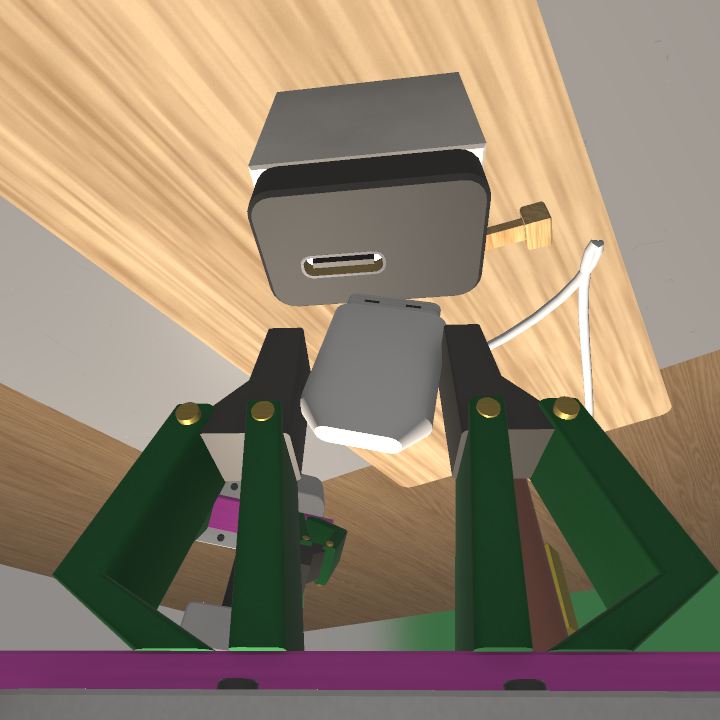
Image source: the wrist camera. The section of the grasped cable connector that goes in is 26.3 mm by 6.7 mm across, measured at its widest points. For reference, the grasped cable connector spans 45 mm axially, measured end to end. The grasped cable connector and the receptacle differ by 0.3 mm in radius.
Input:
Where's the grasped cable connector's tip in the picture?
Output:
(394, 306)

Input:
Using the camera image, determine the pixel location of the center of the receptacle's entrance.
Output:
(343, 265)

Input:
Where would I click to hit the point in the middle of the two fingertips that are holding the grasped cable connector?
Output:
(373, 354)

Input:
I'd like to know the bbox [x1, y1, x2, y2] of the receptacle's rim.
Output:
[303, 253, 382, 275]

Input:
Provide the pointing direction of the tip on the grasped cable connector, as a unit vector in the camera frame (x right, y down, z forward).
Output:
[0.23, -0.72, 0.65]

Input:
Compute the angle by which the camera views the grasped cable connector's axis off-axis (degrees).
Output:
42°

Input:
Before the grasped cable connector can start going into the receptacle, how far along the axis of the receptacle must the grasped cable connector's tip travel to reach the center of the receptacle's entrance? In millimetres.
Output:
29.1 mm

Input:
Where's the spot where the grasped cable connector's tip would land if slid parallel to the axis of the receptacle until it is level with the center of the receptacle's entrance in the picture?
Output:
(391, 246)

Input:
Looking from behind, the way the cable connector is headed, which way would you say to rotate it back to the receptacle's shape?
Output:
Counterclockwise.

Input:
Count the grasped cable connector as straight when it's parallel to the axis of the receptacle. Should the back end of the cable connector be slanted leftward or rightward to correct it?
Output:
It should be slanted rightward.

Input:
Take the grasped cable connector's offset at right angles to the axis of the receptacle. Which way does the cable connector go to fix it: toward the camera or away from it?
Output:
Away from the camera, 7.5 mm.

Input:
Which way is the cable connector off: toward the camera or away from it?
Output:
Toward the camera, 7.5 mm.

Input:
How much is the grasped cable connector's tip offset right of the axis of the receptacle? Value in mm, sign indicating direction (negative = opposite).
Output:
15.9

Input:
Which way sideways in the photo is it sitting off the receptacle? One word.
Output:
right
